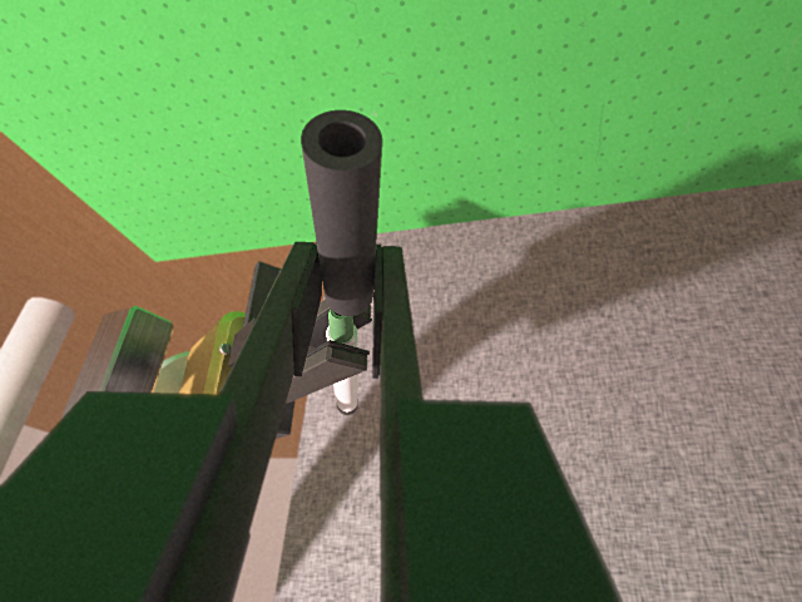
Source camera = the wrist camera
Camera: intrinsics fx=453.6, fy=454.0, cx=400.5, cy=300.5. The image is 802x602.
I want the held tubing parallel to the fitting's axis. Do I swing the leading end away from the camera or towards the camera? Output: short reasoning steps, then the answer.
If it were straight, the held tubing would be seen about 29° from end-on
It's seen about 27° from end-on
Its back end leans 29 - 27 = 2° towards the camera, so its leading end points away from the camera
Answer: towards
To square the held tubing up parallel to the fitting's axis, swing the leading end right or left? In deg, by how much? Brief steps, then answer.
Leading end at (349, 294)
50 mm back along its center line: (343, 160)
If it were straight, that would be at (343, 150)
The difference has a component of 1.3 px left
At about 6.0 px/mm, that's 1.3 / 6.0 = 0.2 mm
Its back end leans asin(0.2 / 50) = 0° that way
Answer: 0 degrees
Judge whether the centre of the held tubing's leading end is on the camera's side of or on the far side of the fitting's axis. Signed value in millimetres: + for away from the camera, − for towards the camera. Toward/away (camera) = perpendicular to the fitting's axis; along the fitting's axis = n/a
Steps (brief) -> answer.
Leading end at (349, 294), fitting at (340, 310)
Gap along the axis ≈ 9.2 mm
Pushed straight on, it lands at (349, 310)
Its miss has a component of 1.0 px towards the camera
Scale that way ≈ 3.14 px/mm
Offset = 1.0 / 3.14 = 0.3 mm
Answer: -0.3
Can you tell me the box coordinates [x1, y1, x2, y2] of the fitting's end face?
[330, 301, 350, 318]
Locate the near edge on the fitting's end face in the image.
(340, 318)
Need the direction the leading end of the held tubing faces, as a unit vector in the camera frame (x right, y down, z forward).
[-0.08, 0.43, 0.90]
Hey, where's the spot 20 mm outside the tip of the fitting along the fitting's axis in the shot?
(337, 272)
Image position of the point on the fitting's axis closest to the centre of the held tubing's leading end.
(338, 294)
